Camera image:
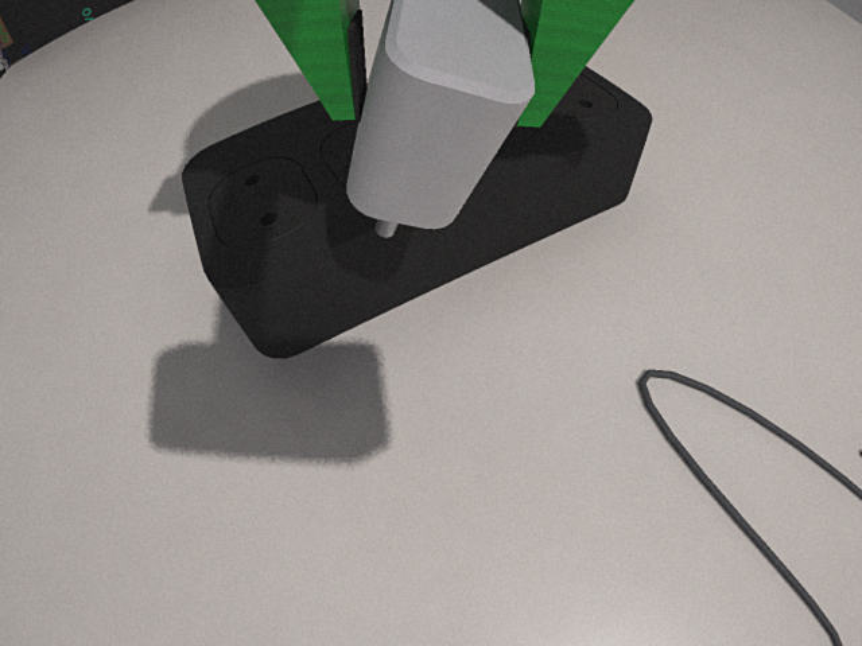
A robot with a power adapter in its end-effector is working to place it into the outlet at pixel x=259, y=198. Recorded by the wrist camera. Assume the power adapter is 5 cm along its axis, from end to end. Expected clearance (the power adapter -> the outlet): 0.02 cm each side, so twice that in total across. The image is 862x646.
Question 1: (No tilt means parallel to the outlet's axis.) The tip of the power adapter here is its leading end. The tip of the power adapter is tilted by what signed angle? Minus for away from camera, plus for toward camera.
-17°
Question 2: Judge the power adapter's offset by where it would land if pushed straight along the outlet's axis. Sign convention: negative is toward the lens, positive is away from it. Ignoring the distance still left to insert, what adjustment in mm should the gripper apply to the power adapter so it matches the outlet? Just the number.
25
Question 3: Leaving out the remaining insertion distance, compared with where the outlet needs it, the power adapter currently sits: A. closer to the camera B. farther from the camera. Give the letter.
A
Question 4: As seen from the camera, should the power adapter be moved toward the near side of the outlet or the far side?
far
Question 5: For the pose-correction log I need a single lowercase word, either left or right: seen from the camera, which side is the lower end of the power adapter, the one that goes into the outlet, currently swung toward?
left
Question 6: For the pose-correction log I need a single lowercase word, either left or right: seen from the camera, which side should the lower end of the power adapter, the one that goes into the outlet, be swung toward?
right
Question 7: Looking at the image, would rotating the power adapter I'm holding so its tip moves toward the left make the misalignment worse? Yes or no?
Yes
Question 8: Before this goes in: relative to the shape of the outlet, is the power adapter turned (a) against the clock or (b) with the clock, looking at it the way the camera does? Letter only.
b
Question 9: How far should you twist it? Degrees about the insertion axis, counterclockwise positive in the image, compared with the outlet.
+30
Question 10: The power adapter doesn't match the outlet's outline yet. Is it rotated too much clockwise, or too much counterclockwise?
It's rotated too much clockwise.
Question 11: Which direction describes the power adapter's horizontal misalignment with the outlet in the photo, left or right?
Right
